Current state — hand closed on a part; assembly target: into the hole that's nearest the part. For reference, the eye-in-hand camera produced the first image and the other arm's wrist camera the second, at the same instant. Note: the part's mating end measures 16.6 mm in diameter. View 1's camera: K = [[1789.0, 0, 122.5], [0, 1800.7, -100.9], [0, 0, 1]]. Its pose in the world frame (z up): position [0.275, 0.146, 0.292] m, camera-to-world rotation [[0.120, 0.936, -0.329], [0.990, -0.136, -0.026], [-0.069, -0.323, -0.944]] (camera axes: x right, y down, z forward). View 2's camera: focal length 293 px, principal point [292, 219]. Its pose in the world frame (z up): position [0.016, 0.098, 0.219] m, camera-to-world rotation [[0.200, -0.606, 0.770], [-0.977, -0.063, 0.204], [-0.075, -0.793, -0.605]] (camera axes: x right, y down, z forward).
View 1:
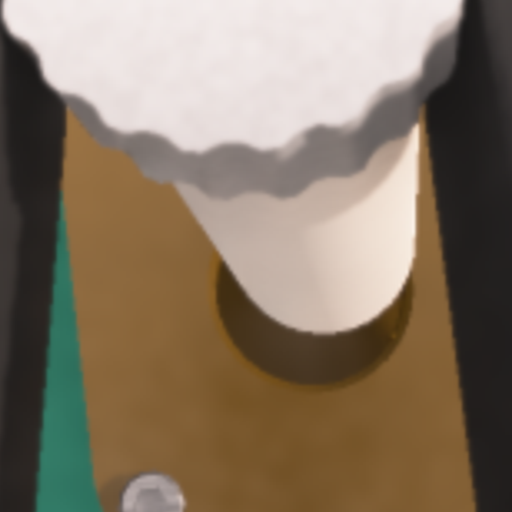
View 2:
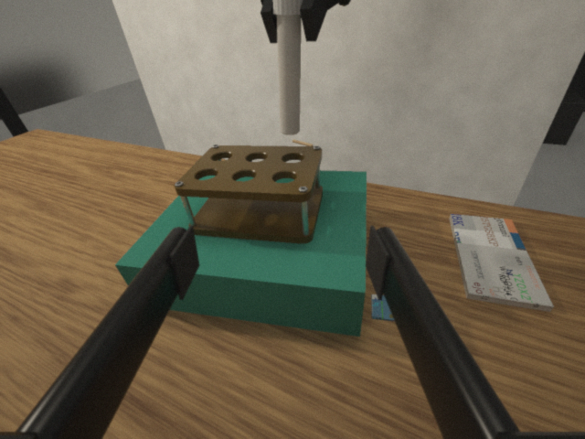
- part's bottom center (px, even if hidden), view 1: [321, 239]
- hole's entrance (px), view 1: [309, 286]
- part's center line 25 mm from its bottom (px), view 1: [307, 191]
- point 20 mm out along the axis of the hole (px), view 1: [316, 259]
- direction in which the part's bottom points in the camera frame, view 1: [0.15, 0.33, 0.93]
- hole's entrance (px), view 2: [292, 157]
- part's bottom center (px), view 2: [289, 131]
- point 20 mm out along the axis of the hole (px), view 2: [291, 136]
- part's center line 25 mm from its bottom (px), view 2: [289, 101]
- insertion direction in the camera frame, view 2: [0.07, 0.79, 0.60]
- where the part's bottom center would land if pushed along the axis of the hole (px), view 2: [292, 158]
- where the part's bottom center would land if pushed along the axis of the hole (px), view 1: [313, 274]

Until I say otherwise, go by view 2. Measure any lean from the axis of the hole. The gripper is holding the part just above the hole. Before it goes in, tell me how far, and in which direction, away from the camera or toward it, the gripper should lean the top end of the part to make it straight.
1.8 degrees, away from the camera

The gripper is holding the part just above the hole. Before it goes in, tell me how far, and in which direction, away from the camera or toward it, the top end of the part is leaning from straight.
1.8 degrees, toward the camera

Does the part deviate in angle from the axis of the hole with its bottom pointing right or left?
left

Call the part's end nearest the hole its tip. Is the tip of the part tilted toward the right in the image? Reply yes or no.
no

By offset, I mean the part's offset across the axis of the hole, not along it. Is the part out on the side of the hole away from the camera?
No

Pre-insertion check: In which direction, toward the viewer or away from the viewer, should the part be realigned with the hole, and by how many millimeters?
Away from the viewer, 1.0 mm

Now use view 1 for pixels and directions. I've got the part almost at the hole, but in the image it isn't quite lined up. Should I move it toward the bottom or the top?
bottom

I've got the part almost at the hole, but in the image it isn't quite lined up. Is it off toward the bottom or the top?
top

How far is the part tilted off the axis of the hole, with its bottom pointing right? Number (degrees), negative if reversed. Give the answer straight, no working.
4.4

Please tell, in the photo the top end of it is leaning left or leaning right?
left
